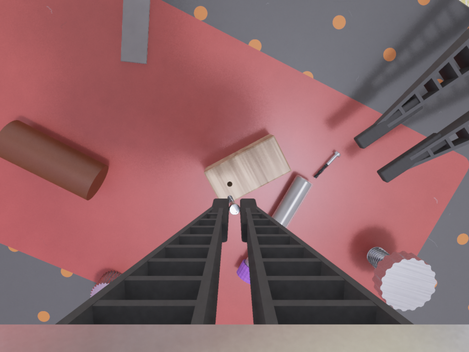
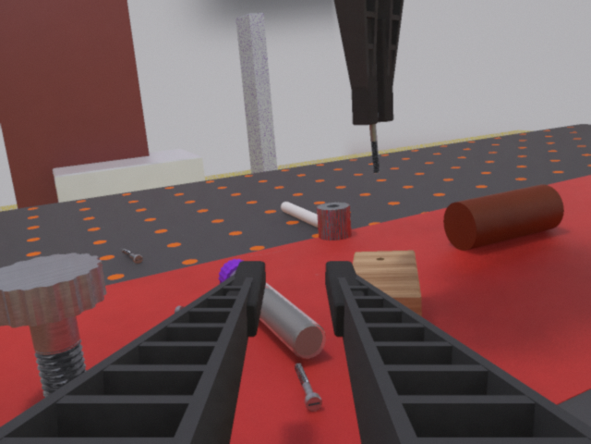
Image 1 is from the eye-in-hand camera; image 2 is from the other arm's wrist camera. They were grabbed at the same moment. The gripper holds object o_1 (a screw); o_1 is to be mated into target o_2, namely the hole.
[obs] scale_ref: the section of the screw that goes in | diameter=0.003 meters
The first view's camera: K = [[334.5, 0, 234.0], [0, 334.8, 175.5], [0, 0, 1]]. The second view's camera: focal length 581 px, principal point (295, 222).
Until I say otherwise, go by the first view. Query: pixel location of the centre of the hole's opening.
(229, 184)
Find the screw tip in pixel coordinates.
(229, 197)
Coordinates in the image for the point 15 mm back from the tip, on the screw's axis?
(232, 204)
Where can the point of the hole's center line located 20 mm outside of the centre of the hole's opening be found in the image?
(230, 190)
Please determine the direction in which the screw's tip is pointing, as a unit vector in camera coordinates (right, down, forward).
[-0.11, -0.17, 0.98]
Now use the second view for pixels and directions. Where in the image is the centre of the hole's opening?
(380, 259)
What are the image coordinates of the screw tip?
(376, 172)
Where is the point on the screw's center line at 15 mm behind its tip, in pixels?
(373, 138)
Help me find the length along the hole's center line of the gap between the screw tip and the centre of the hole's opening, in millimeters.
38.8
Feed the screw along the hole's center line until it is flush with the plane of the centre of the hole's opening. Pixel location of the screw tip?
(380, 258)
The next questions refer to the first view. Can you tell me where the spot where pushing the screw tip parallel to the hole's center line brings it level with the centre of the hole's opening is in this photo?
(228, 184)
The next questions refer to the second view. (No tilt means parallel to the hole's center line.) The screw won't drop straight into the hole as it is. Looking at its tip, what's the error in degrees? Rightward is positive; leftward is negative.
+2°
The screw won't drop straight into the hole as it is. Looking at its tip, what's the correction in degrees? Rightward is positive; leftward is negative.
-2°
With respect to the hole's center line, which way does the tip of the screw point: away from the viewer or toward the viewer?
away
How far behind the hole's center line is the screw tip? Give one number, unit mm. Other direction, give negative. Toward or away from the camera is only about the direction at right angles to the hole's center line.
0.8
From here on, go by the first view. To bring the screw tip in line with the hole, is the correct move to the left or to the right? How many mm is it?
0.7 mm right
